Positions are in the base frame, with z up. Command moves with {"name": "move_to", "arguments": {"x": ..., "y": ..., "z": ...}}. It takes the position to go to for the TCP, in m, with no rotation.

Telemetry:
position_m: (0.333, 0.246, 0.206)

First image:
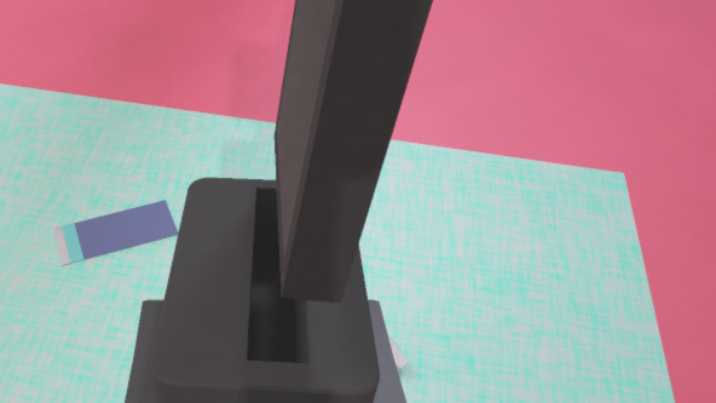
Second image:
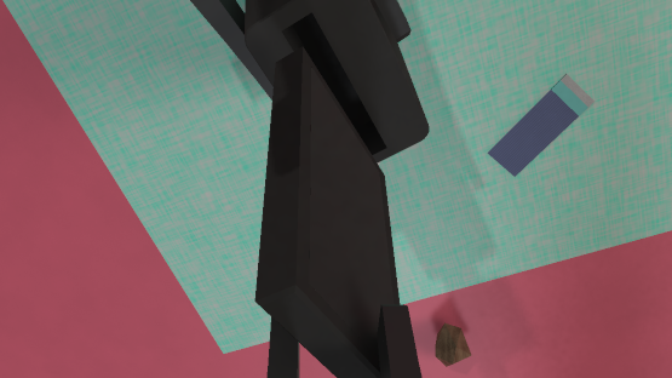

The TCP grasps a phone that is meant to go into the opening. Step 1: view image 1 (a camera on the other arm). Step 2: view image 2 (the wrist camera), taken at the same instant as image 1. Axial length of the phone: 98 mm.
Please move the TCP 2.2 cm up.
{"name": "move_to", "arguments": {"x": 0.333, "y": 0.246, "z": 0.228}}
